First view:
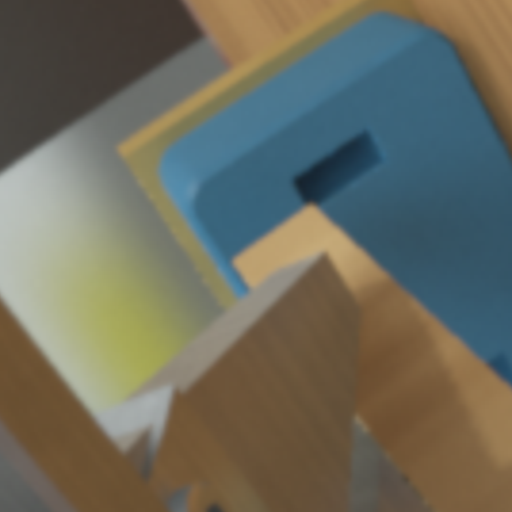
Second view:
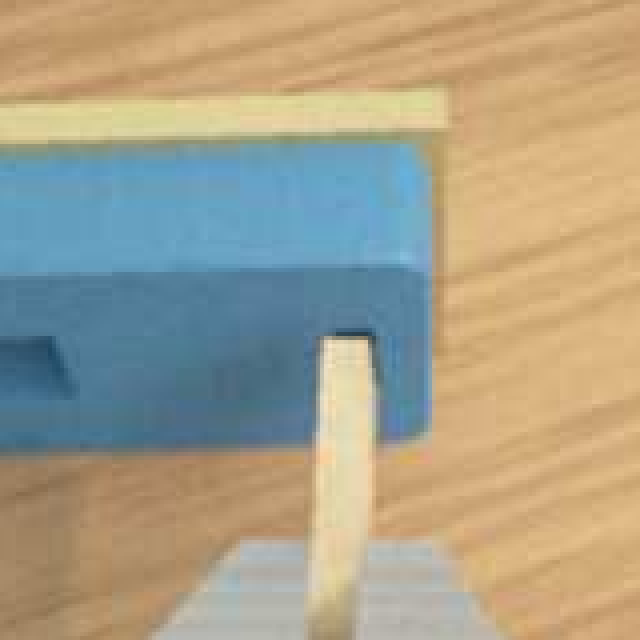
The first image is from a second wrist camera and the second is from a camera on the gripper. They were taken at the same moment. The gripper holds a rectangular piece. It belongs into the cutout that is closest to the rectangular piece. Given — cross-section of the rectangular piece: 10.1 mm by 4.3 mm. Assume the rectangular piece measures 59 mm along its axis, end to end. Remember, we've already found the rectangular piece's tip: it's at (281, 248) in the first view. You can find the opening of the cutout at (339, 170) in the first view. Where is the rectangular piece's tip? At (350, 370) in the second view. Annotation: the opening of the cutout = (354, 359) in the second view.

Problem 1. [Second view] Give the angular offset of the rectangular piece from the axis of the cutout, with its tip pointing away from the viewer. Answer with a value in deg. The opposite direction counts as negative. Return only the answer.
0

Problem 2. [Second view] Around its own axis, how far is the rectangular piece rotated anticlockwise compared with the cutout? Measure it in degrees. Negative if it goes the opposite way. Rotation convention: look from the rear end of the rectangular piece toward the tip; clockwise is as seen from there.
1

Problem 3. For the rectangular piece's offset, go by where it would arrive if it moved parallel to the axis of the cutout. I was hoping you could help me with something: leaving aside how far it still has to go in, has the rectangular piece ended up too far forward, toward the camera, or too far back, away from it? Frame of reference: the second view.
forward

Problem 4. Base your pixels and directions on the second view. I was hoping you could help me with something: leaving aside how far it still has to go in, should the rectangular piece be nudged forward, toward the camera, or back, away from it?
back
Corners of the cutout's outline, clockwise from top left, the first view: (291, 180), (368, 129), (387, 161), (311, 212)
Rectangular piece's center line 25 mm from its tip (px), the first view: (368, 340)
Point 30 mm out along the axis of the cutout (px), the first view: (445, 250)
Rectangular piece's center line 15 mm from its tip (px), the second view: (344, 500)
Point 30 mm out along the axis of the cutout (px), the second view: (356, 604)
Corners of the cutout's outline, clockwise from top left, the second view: (330, 332), (372, 330), (376, 385), (337, 386)
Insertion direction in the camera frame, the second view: [-0.02, -0.90, 0.44]
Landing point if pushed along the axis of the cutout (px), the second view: (349, 298)
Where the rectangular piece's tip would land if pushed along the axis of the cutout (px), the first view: (259, 224)
